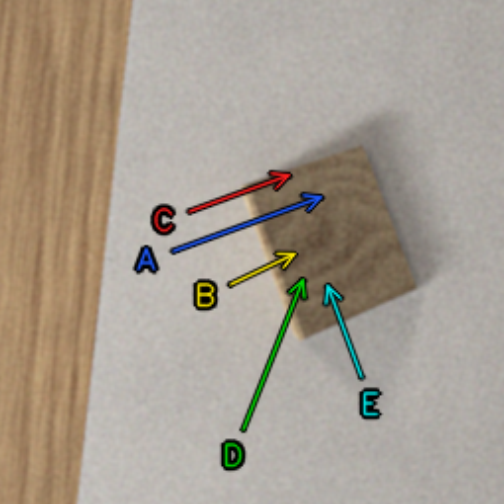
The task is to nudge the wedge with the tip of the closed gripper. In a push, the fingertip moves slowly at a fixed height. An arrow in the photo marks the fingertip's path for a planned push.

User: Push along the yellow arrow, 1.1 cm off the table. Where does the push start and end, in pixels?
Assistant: From (230, 284) to (294, 254)

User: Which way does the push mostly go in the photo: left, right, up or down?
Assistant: right

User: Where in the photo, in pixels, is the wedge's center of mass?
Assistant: (313, 244)

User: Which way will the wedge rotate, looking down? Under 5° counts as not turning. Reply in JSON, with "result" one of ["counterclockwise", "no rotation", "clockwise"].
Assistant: {"result": "no rotation"}
